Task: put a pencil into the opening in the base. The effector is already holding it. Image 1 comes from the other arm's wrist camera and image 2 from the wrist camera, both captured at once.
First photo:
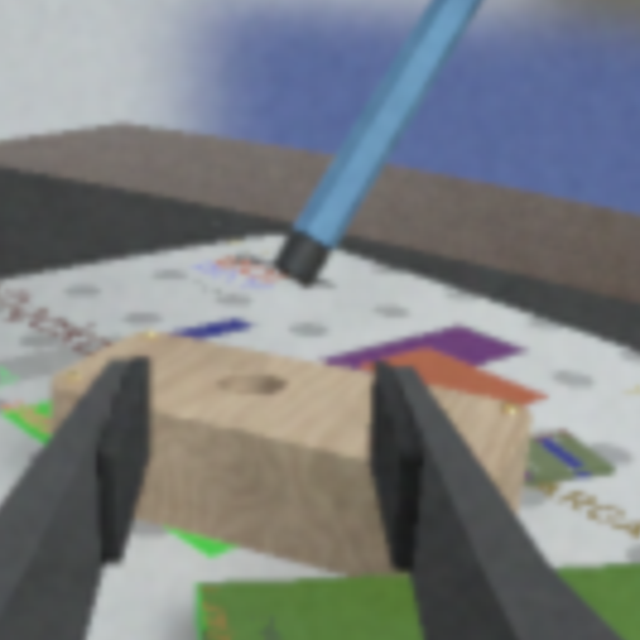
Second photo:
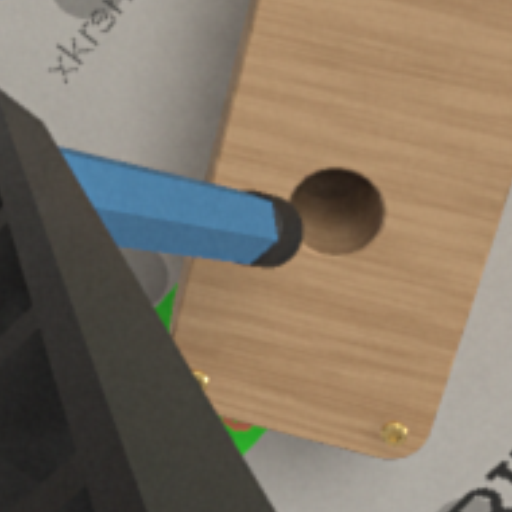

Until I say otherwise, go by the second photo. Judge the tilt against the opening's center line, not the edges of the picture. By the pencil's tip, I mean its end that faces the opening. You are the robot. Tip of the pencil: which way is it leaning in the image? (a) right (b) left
a

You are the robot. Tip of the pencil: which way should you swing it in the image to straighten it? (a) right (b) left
b

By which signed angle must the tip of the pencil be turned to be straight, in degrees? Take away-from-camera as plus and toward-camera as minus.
-27.1°

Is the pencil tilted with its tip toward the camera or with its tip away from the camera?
It's tilted 27.1° with its tip away from the camera.

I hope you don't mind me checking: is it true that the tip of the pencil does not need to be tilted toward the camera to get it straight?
No

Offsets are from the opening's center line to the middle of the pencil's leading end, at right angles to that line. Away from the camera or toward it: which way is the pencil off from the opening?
toward

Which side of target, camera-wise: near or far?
Near.

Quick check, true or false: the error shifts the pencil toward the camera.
True

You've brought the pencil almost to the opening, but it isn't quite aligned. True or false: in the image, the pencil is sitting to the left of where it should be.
True

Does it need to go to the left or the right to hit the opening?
right

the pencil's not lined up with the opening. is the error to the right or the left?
to the left
